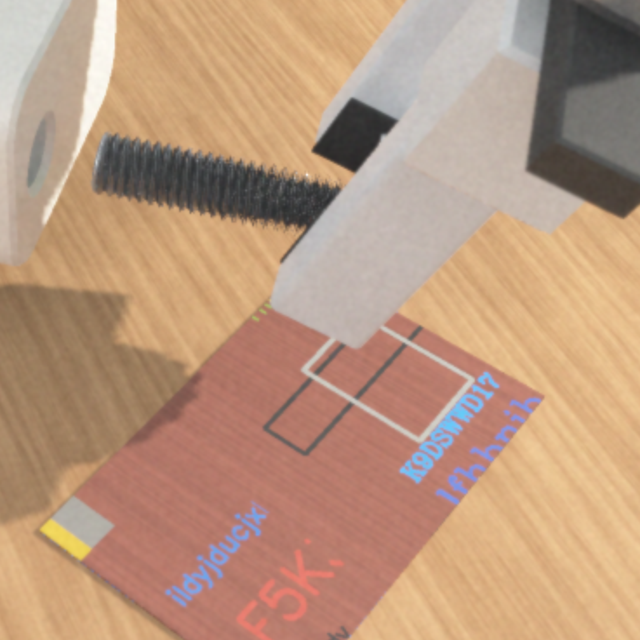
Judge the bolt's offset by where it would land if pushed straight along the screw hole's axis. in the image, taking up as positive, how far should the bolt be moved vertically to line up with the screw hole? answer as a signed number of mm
-0.9 mm

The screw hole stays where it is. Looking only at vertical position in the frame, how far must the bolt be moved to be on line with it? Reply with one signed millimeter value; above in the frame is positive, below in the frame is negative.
-0.9 mm

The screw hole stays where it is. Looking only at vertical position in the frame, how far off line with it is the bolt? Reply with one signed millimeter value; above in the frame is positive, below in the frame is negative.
+0.9 mm
